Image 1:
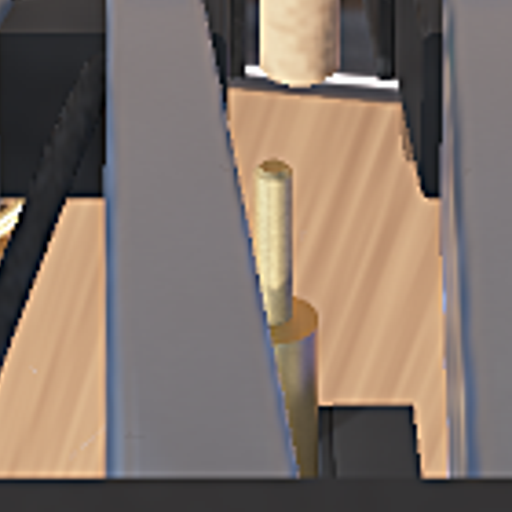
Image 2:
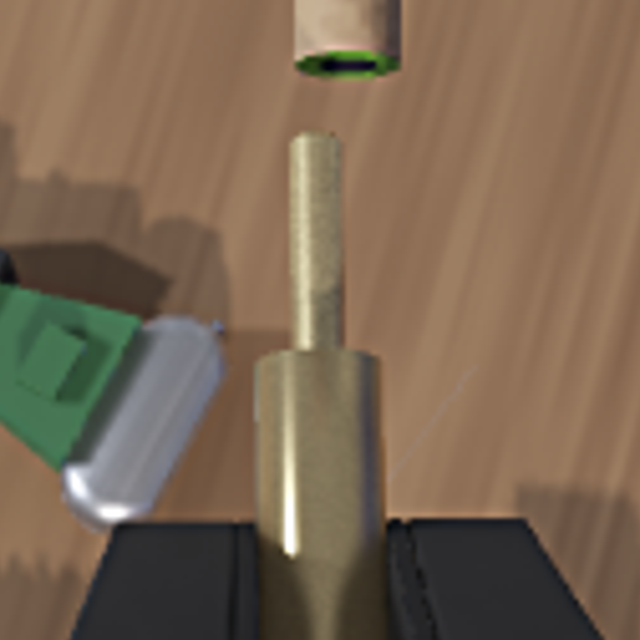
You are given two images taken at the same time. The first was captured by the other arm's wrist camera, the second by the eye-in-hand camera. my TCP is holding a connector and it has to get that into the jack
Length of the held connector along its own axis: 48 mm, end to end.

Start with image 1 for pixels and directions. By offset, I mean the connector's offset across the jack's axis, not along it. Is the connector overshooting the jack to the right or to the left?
left
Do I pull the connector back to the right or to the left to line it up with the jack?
right
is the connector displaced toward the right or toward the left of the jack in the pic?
toward the left
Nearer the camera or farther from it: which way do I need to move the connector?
Farther from it.
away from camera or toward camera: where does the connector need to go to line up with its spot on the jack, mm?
away from camera, 7.6 mm
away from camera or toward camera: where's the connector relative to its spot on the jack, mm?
toward camera, 7.6 mm
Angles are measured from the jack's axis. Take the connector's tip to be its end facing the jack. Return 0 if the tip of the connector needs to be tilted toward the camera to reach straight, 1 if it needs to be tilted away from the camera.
0
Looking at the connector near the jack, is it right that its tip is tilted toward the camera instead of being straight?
No
